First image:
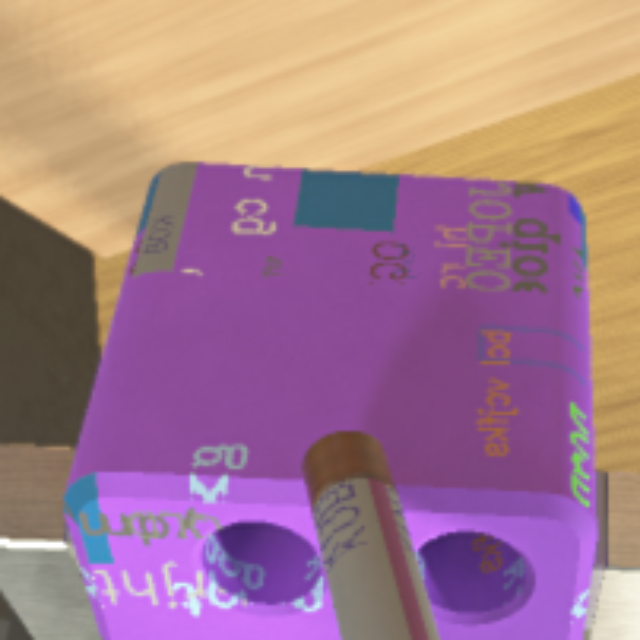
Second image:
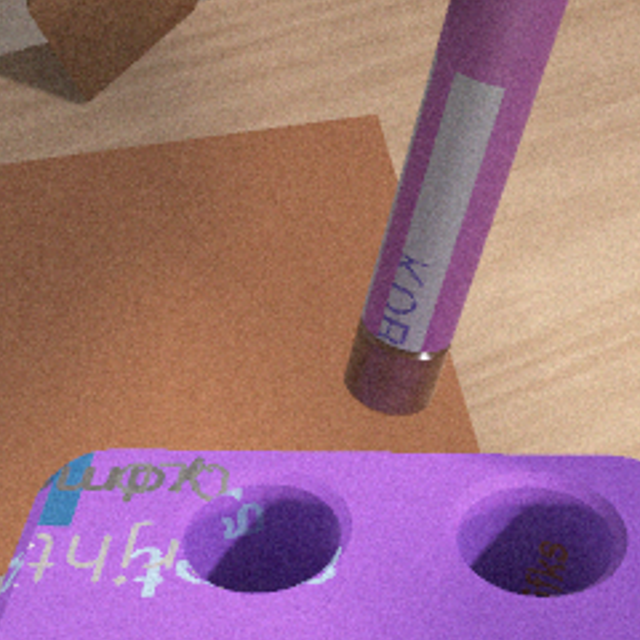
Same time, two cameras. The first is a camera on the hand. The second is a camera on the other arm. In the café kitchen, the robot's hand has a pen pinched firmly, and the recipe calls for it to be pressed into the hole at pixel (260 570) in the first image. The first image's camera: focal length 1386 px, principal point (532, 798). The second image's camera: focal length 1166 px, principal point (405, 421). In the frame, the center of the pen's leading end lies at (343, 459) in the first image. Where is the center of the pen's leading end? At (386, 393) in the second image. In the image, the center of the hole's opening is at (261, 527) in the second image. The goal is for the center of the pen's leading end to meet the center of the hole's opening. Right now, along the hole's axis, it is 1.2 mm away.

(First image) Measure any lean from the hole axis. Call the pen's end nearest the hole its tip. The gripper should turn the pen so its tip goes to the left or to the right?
So the tip goes to the right.
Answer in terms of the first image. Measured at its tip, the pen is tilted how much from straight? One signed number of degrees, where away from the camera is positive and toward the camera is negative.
+4.1°
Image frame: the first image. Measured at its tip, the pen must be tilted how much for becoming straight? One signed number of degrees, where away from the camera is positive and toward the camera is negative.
-4.1°
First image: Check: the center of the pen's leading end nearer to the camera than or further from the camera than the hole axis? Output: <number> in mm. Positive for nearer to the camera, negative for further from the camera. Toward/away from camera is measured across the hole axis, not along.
23
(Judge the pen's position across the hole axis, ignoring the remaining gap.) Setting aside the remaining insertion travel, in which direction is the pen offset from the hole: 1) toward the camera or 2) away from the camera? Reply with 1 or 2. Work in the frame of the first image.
1
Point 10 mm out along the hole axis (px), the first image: (252, 627)
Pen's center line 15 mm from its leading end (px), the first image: (365, 545)
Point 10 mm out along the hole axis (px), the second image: (254, 450)
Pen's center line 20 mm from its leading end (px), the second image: (433, 241)
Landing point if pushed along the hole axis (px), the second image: (386, 401)
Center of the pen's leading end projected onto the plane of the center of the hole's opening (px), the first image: (344, 452)
